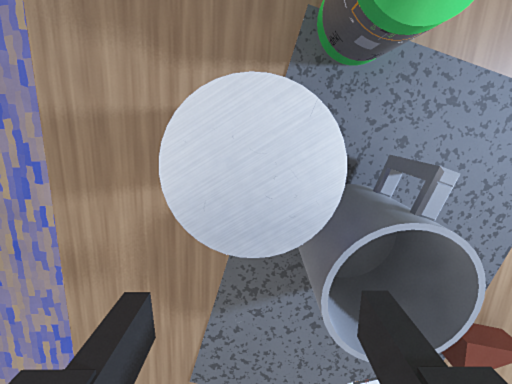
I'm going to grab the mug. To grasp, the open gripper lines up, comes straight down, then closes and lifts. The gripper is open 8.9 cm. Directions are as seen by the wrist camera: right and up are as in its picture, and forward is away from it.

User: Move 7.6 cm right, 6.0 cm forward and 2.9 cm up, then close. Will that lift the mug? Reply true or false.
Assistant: true

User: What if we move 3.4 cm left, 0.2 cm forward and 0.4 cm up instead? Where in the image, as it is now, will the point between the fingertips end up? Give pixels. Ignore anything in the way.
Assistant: [179, 302]
